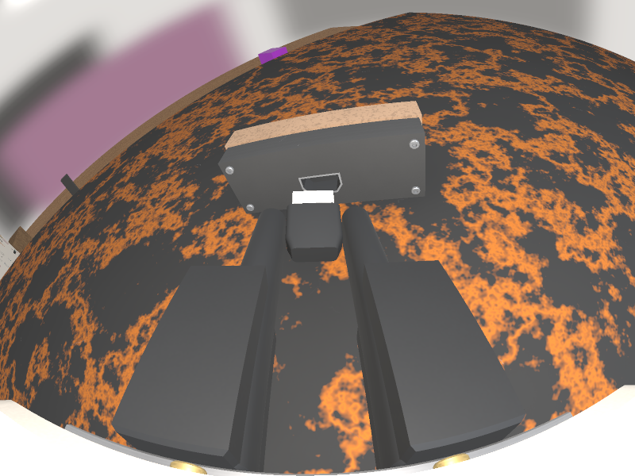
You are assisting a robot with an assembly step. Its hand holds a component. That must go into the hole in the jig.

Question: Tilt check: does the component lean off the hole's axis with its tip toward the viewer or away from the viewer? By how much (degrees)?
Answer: 3° toward
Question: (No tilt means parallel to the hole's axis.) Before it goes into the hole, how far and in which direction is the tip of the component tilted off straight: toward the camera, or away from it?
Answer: 3° toward the camera
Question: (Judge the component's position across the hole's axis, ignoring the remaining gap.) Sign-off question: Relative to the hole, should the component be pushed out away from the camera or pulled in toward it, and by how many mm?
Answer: In toward the camera, 1.4 mm
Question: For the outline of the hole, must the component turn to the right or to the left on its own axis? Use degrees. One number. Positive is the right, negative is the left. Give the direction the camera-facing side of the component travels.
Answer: -14
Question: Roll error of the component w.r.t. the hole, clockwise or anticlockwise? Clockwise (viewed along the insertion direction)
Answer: Clockwise
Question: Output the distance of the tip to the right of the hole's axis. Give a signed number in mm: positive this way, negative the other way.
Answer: -3.2
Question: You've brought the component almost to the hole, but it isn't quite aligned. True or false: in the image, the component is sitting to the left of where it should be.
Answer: True
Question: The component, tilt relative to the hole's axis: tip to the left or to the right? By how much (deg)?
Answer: 8° left
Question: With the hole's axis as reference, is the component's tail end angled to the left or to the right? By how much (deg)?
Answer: 8° right
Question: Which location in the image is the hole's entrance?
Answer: [321, 184]
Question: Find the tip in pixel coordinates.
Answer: [313, 197]
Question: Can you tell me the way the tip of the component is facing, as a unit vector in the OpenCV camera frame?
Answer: [-0.03, -0.81, 0.58]
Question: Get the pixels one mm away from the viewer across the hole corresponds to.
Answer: 1.4
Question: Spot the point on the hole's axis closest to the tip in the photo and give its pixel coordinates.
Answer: [319, 196]
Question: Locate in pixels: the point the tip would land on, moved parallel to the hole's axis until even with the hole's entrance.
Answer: [315, 185]
